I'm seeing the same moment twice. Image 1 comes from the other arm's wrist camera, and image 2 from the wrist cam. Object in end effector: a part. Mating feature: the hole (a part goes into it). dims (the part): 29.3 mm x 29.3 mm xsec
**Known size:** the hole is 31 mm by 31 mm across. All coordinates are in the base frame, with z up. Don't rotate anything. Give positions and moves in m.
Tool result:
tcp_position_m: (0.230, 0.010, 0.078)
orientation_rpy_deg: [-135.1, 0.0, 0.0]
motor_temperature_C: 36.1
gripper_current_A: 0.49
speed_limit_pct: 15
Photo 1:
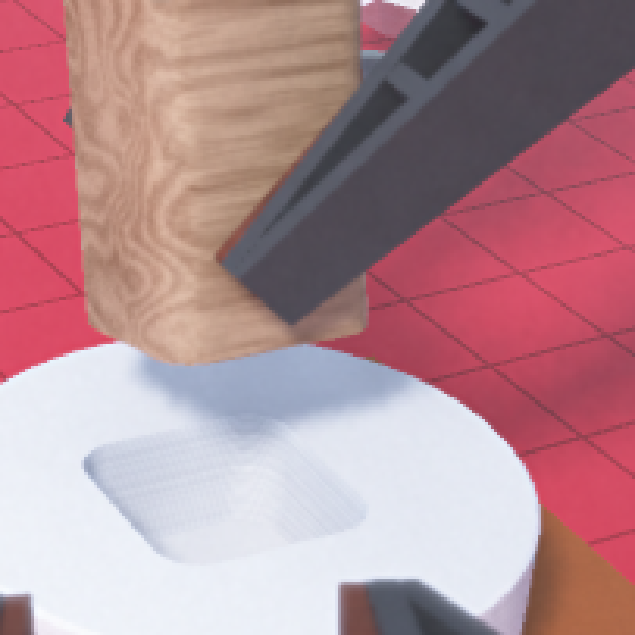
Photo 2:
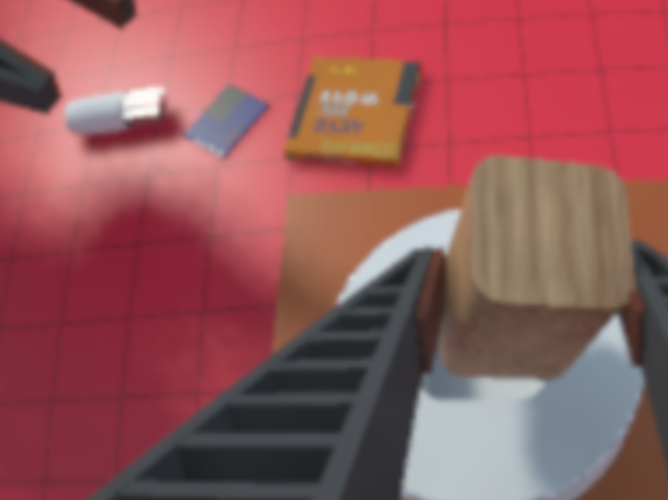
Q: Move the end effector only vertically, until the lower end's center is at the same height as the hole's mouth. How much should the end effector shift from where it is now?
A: (0.000, 0.000, -0.020)
